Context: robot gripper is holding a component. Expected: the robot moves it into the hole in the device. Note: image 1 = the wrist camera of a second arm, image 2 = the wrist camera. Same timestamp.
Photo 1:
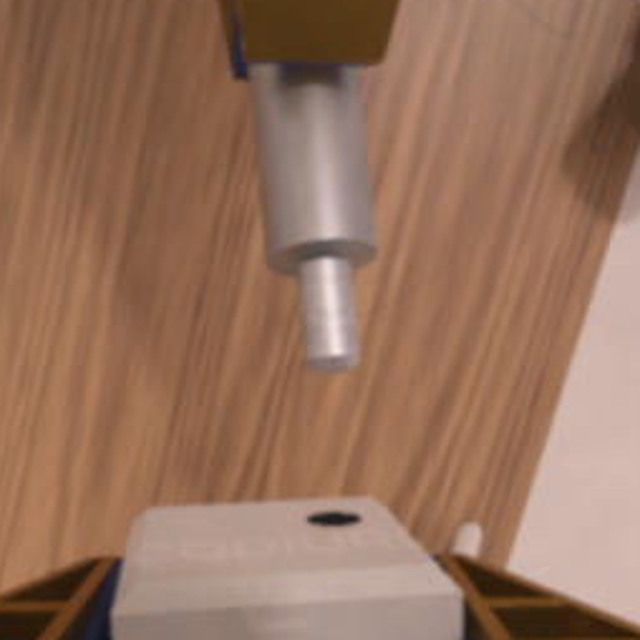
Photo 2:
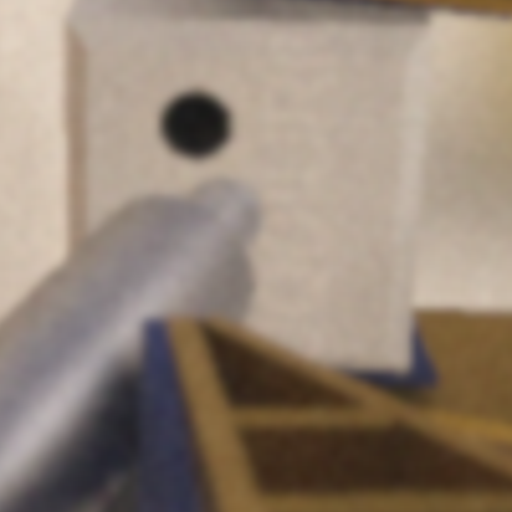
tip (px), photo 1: (332, 370)
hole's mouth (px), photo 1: (333, 519)
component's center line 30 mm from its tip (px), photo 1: (304, 74)
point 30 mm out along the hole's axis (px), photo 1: (330, 220)
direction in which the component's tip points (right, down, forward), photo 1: [0.09, 0.99, -0.08]
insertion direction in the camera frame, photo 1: [0.02, 0.98, 0.22]
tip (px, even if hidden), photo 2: (230, 208)
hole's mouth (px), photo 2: (196, 125)
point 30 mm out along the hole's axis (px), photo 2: (171, 283)
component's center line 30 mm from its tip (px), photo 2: (47, 413)
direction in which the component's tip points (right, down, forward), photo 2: [0.45, -0.35, 0.82]
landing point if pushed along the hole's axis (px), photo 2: (237, 133)
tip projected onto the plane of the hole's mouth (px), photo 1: (333, 528)
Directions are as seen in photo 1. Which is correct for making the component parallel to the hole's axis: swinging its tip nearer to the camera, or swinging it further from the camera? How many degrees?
further, 17 deg
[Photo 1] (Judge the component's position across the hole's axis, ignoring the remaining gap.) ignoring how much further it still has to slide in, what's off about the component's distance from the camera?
it's too close
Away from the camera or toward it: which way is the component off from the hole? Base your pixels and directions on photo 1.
toward
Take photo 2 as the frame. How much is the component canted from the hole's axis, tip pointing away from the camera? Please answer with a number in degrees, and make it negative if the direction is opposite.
-4
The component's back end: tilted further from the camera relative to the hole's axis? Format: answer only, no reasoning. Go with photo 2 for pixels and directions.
yes
